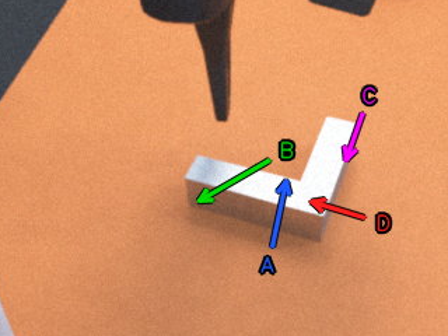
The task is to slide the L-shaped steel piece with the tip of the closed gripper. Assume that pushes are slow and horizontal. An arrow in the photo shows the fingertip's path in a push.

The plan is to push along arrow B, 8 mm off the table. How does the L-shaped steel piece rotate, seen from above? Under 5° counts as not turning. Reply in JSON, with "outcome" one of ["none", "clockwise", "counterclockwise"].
{"outcome": "counterclockwise"}

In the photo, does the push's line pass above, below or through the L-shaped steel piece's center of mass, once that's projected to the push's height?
Above it

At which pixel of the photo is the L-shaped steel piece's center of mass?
(287, 185)
